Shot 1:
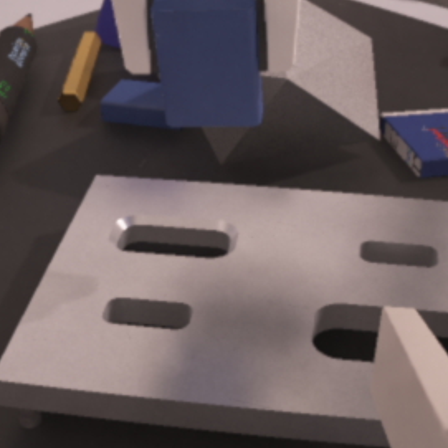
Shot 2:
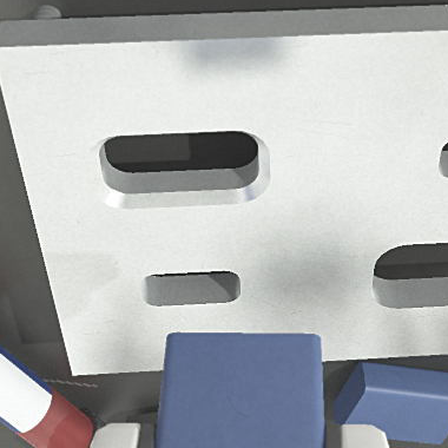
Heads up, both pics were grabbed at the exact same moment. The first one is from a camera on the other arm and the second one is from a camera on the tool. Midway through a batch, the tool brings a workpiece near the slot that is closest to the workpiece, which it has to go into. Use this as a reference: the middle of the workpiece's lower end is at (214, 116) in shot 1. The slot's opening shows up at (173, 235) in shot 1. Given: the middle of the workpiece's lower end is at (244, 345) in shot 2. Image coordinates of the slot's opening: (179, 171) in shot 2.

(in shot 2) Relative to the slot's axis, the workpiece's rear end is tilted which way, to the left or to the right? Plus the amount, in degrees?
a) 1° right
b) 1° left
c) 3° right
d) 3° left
d
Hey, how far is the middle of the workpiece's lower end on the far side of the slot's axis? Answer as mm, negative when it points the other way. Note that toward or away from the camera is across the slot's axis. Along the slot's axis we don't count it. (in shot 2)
0
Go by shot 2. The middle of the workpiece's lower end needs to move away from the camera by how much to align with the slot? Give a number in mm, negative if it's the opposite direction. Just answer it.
0
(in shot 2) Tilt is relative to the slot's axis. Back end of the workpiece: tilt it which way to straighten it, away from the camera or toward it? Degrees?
Toward the camera, 8°
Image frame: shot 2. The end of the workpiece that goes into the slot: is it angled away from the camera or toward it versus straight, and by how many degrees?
Toward the camera, 8°
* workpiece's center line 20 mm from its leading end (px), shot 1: (207, 43)
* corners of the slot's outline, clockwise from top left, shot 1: (125, 216), (233, 225), (225, 255), (112, 246)
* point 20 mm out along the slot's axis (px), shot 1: (172, 168)
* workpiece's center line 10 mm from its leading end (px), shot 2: (241, 415)
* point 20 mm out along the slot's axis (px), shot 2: (175, 260)
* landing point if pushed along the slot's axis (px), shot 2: (238, 172)
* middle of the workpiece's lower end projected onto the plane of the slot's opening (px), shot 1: (214, 240)
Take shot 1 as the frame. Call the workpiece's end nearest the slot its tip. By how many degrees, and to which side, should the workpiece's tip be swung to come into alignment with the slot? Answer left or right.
5 degrees, left
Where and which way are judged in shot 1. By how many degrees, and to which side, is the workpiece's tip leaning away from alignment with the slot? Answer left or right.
5 degrees, right
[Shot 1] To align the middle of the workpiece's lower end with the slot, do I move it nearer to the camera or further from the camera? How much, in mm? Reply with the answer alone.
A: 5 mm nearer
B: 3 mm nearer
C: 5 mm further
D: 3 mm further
D
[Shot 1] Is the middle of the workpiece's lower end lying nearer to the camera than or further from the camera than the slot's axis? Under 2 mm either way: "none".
nearer
